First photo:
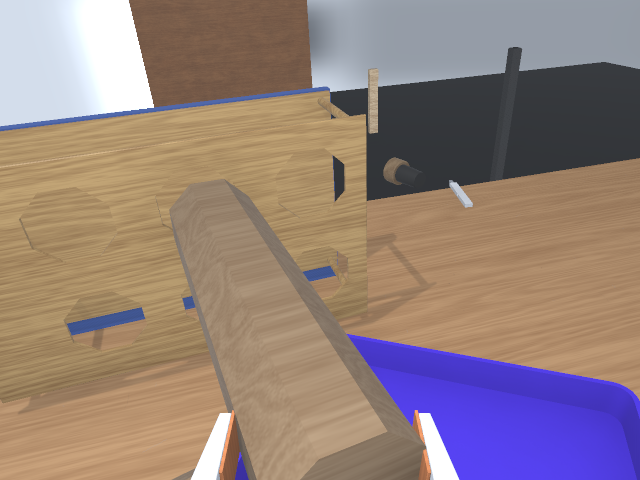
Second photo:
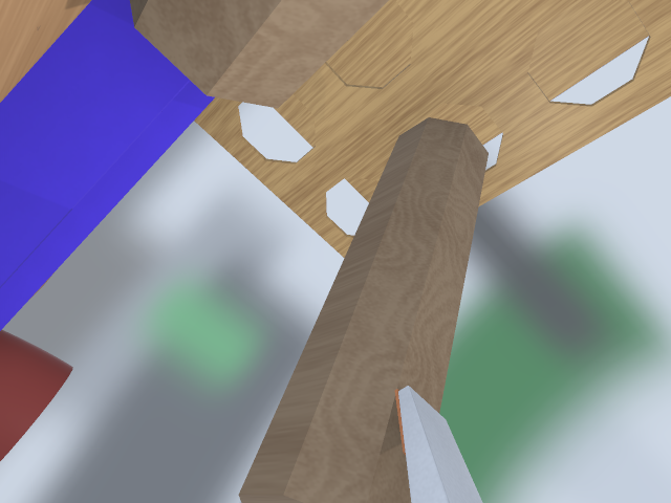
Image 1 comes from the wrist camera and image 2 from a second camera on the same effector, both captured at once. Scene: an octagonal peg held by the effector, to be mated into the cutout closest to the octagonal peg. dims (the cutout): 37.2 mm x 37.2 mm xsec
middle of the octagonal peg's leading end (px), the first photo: (212, 217)
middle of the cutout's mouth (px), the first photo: (198, 204)
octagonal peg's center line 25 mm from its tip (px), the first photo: (223, 241)
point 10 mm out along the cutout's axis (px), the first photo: (199, 212)
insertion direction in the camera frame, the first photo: [-0.30, -0.46, 0.83]
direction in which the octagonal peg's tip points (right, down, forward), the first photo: [-0.40, -0.45, 0.80]
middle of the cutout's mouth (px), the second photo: (455, 145)
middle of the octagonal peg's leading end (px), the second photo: (439, 159)
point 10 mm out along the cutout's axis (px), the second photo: (454, 156)
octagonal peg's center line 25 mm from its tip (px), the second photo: (428, 195)
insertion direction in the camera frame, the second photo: [0.23, -0.63, 0.74]
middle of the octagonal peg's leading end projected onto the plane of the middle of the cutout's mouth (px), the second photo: (441, 147)
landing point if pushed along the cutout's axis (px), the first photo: (209, 207)
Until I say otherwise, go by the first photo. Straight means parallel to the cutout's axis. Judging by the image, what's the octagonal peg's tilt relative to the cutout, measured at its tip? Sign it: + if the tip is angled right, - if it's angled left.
-6°
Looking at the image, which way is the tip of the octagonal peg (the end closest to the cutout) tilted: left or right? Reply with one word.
left
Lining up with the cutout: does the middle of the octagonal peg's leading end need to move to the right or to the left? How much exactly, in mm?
5.1 mm left
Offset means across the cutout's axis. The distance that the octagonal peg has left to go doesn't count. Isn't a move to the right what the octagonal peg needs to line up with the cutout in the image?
No
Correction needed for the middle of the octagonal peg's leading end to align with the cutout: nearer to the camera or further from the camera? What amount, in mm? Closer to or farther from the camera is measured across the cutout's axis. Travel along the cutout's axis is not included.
2.9 mm nearer
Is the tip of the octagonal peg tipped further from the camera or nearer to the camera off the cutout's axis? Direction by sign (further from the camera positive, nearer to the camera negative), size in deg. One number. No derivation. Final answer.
0
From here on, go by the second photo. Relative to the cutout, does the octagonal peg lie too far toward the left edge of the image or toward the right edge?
It lies too far toward the left edge.
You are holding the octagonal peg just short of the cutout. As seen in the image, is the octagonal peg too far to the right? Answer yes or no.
No
